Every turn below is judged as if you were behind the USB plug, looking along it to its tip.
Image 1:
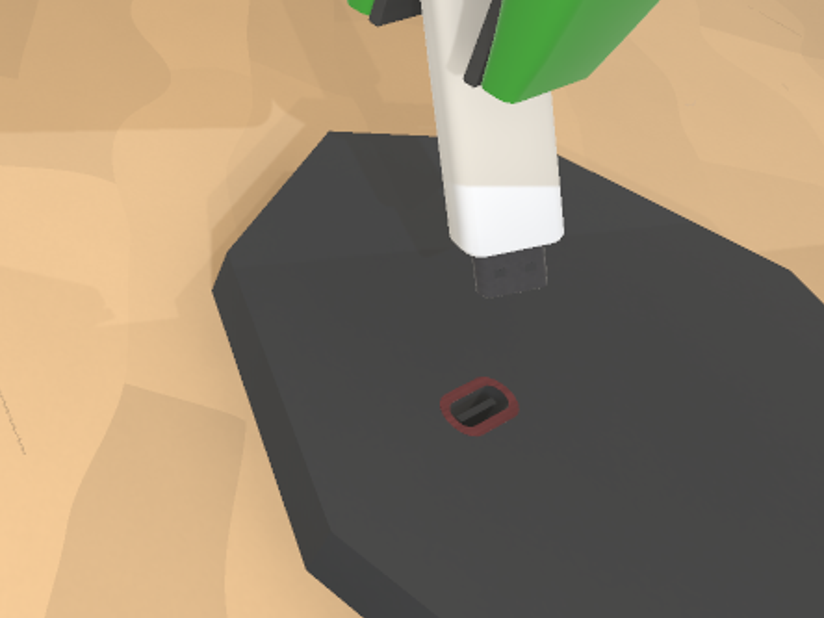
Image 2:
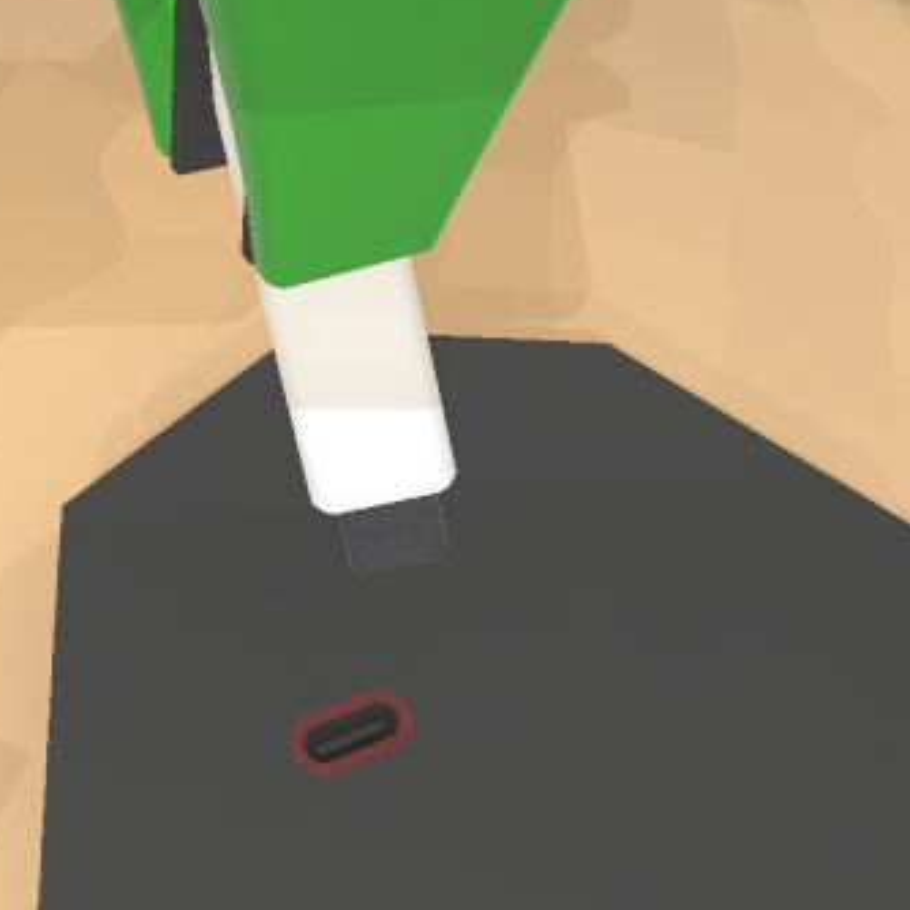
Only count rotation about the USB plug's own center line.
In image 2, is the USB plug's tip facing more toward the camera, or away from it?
Away
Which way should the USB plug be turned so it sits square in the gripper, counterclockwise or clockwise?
Counterclockwise
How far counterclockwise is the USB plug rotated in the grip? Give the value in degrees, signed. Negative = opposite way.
-23
